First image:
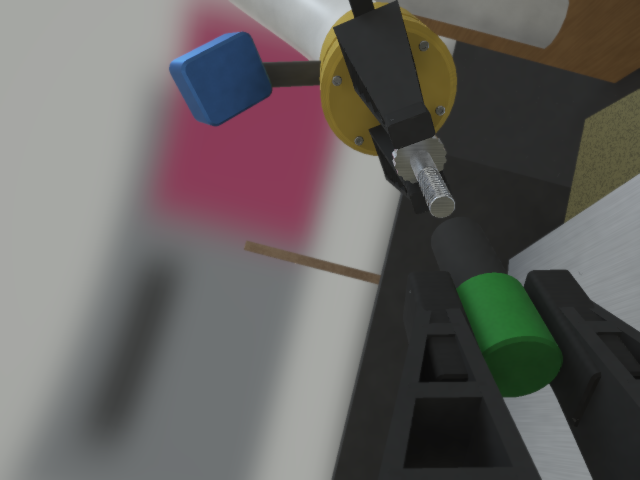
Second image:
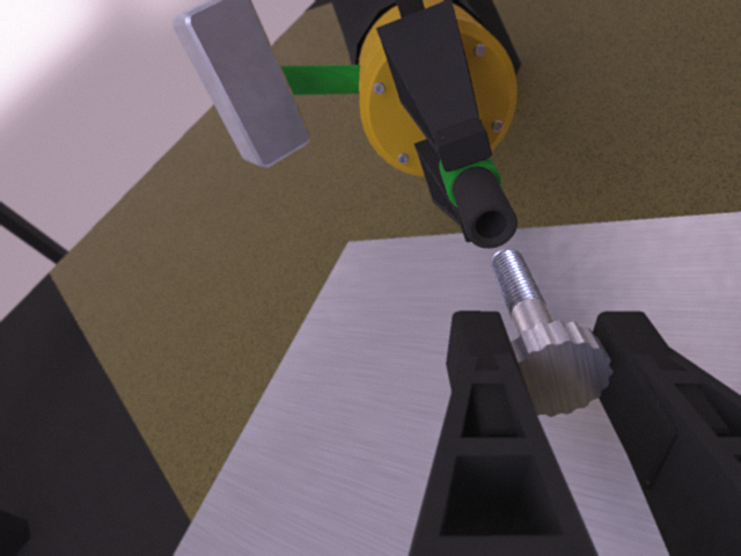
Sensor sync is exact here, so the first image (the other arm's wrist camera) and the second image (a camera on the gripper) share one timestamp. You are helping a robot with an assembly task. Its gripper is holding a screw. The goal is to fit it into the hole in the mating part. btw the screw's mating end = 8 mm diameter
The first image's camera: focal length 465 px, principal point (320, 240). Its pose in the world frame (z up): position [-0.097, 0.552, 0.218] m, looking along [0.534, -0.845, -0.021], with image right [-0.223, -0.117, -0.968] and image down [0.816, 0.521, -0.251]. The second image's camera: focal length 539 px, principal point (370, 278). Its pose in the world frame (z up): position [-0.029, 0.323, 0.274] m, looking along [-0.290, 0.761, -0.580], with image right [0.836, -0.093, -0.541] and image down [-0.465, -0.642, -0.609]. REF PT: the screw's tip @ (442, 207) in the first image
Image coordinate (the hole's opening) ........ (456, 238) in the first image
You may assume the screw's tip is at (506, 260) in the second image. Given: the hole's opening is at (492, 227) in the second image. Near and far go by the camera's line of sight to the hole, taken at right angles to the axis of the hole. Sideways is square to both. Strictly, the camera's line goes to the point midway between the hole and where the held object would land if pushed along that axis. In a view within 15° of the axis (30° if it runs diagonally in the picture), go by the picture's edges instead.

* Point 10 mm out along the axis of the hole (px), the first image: (447, 219)
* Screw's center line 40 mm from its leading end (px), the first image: (418, 155)
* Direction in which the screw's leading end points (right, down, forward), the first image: [0.01, 0.55, -0.84]
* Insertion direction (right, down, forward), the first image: [0.01, 0.55, -0.84]
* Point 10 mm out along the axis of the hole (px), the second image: (500, 246)
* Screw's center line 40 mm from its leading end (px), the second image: (557, 376)
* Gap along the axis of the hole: 17 mm
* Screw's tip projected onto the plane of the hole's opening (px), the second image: (491, 227)
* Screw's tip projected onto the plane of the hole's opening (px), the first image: (456, 238)

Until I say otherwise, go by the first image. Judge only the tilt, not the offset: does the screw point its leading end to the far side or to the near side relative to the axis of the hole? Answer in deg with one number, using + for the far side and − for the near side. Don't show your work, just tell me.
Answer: 0
